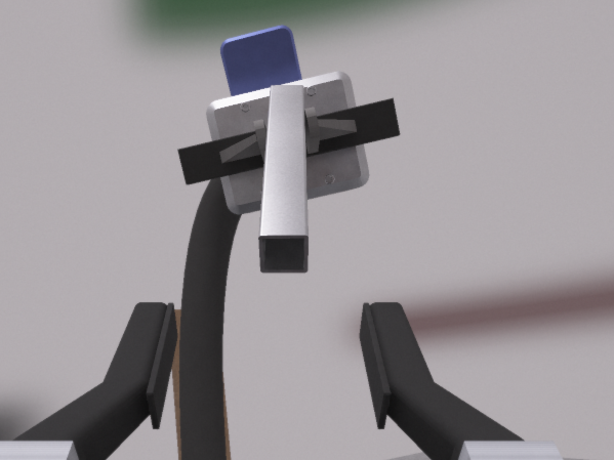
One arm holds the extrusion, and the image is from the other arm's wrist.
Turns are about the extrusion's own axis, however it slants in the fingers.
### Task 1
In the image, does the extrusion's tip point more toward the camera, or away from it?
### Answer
toward

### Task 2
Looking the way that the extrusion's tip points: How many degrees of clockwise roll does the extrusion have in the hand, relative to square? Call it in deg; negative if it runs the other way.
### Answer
-10

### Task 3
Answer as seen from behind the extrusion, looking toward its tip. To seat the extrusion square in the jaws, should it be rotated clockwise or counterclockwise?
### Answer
clockwise
